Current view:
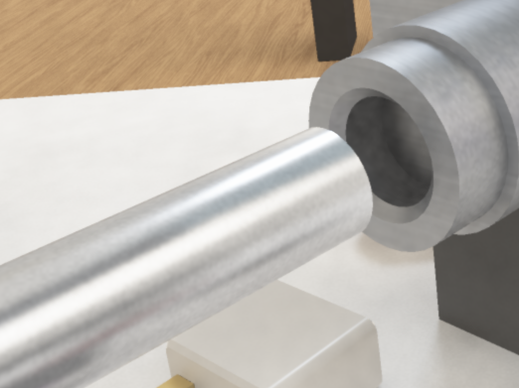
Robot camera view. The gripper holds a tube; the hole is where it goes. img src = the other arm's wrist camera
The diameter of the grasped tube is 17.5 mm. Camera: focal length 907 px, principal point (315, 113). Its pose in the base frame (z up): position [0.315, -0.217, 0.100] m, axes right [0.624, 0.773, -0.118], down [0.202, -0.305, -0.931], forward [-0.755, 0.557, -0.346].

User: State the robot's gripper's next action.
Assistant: It's lined up and straight, so guide it straight in.
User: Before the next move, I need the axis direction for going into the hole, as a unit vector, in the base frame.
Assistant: [-0.06, 1.00, 0.00]
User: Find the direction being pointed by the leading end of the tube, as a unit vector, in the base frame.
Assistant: [-0.06, 1.00, 0.00]
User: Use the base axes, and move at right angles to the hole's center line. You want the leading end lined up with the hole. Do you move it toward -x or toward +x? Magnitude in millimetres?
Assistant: -x, 0.1 mm
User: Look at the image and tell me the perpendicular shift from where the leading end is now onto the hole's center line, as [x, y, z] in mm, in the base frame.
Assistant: [-0.1, 0.0, 0.2]
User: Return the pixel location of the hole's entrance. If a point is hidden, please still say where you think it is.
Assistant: (378, 156)
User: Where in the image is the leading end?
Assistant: (330, 182)
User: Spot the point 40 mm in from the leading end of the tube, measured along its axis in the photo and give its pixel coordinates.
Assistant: (96, 299)
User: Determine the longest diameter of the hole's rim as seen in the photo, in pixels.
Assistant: 119 px
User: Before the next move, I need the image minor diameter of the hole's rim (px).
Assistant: 75 px
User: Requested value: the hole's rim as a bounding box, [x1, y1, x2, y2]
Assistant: [336, 100, 423, 211]
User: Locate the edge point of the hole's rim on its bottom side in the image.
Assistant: (405, 210)
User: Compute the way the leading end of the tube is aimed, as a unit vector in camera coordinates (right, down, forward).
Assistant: [0.73, -0.32, 0.60]
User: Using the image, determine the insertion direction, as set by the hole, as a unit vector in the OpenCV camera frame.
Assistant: [0.73, -0.32, 0.60]
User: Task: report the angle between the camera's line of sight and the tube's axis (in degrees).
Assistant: 54°
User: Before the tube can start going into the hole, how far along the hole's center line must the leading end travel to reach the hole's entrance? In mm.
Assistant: 10.5 mm
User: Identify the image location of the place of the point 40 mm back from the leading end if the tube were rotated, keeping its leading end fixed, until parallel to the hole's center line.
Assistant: (95, 299)
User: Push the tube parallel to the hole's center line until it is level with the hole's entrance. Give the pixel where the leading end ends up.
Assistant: (379, 157)
